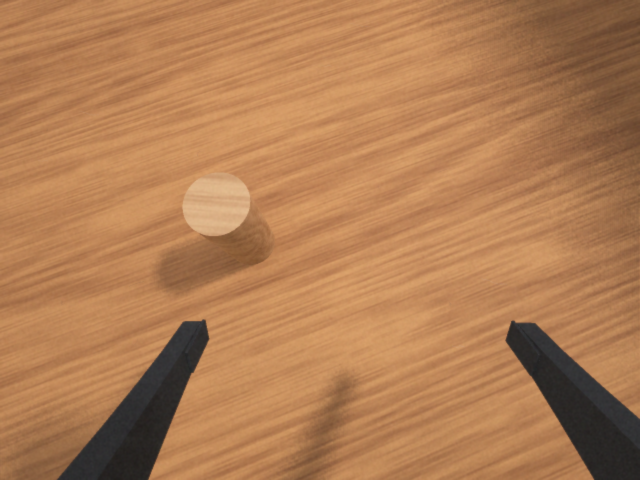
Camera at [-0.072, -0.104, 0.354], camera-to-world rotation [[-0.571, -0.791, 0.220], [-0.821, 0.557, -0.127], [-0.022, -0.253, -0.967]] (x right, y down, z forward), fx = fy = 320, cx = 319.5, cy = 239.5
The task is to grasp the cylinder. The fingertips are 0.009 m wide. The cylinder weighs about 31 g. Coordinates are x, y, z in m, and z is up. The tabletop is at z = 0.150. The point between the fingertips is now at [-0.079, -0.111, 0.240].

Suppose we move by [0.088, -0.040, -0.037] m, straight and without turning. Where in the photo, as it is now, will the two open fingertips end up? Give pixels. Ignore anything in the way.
[215, 144] and [408, 142]

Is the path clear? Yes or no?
No

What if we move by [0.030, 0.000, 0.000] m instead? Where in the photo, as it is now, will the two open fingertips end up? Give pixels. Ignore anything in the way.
[167, 259] and [449, 259]

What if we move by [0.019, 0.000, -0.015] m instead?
[197, 287] and [452, 288]

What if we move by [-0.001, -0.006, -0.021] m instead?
[240, 322] and [492, 323]
